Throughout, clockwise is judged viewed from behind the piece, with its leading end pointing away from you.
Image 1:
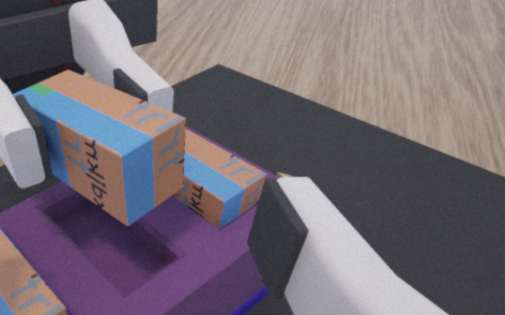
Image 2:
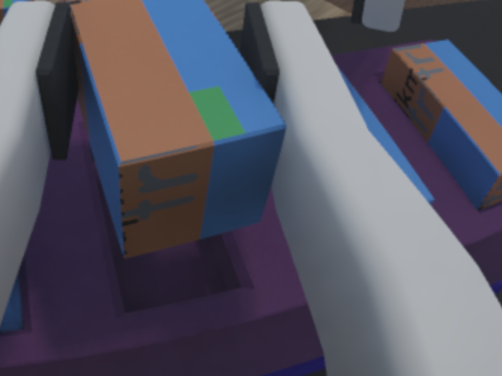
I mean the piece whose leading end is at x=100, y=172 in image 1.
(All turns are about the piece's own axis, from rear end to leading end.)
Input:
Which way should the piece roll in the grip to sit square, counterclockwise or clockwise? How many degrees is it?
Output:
Clockwise, 17°
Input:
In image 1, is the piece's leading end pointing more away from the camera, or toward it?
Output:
Away
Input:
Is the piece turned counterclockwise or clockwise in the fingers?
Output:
Counterclockwise
